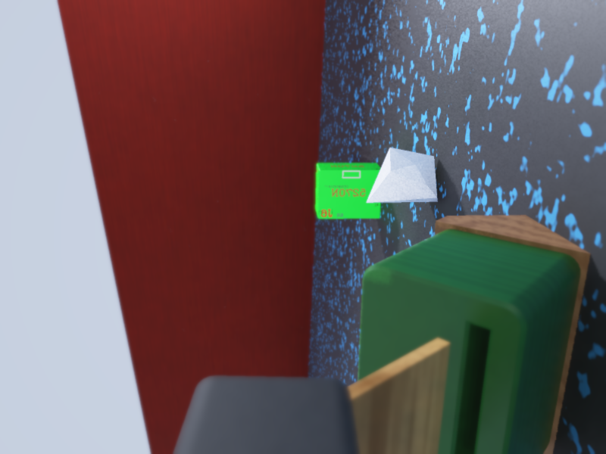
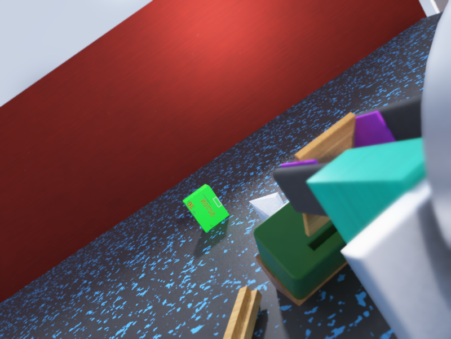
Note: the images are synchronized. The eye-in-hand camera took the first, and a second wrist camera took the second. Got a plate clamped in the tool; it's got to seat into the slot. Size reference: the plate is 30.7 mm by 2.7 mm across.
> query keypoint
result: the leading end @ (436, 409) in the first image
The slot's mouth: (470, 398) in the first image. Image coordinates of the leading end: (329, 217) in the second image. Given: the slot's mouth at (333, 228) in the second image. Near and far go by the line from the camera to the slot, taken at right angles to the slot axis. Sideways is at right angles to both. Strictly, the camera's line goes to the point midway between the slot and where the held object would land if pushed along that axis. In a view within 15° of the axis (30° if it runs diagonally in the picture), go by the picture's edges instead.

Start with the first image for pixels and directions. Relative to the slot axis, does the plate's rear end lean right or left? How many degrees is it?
Left, 6.2°
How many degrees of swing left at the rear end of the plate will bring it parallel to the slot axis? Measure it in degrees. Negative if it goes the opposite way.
-6.2
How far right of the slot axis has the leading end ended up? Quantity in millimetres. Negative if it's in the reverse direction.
-2.9
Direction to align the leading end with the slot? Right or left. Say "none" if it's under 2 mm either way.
Right
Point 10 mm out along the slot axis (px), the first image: (448, 421)
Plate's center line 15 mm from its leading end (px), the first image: (390, 442)
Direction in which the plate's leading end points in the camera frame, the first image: [0.73, -0.18, 0.67]
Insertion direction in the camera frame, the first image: [0.65, -0.23, 0.73]
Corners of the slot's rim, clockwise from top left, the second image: (308, 244), (352, 207), (358, 212), (313, 250)
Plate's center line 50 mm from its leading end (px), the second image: (326, 152)
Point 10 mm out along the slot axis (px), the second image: (334, 219)
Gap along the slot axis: 8.2 mm
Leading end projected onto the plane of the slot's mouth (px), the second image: (329, 224)
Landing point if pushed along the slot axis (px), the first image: (455, 391)
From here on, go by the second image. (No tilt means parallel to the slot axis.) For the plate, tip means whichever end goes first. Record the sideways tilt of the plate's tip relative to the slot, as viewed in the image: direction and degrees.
Right, 3.7°
